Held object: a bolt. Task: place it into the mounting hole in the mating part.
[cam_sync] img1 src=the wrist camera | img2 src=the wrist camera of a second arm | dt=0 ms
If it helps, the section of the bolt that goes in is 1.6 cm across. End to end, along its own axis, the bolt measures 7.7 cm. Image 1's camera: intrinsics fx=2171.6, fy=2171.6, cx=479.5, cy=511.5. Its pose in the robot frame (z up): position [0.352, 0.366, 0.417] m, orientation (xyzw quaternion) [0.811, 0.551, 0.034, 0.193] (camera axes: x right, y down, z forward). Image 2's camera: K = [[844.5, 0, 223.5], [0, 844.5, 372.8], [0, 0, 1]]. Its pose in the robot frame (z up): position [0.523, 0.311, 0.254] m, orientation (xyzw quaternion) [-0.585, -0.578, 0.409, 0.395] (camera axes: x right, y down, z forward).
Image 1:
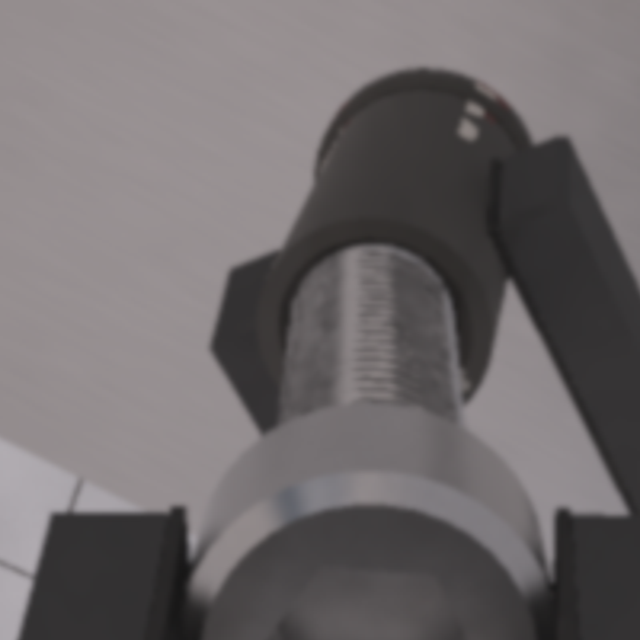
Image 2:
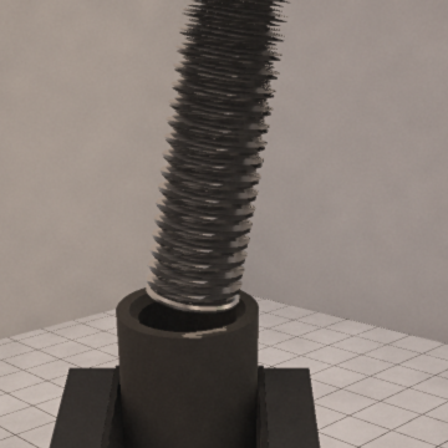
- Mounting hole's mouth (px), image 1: [375, 331]
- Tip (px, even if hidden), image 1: [373, 320]
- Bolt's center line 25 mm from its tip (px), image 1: [372, 402]
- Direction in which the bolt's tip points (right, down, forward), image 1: [-0.04, -0.37, 0.93]
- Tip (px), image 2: [192, 296]
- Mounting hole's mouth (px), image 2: [187, 307]
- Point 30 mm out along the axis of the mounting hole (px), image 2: [183, 120]
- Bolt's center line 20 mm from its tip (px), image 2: [210, 177]
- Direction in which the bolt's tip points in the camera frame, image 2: [-0.16, 0.89, 0.43]
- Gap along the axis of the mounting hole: 1.3 mm
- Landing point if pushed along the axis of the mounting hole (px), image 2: [192, 304]
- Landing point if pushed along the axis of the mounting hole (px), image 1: [374, 315]

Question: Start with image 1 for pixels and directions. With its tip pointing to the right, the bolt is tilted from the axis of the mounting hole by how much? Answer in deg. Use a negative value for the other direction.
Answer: -5

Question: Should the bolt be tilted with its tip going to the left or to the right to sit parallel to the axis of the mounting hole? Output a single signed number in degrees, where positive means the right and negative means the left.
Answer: +5

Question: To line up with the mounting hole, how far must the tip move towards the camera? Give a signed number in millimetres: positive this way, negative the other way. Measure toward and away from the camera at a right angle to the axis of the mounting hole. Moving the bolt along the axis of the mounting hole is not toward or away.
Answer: -1.6

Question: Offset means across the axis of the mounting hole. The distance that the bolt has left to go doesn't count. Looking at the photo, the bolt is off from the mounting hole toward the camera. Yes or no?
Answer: Yes

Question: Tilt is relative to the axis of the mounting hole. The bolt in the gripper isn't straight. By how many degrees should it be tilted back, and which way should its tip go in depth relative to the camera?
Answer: 8°, tip toward the camera

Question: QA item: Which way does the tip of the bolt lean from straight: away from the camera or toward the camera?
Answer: The tip leans 8° away from the camera.

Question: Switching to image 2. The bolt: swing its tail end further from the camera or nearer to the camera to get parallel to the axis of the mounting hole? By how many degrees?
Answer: 1° nearer
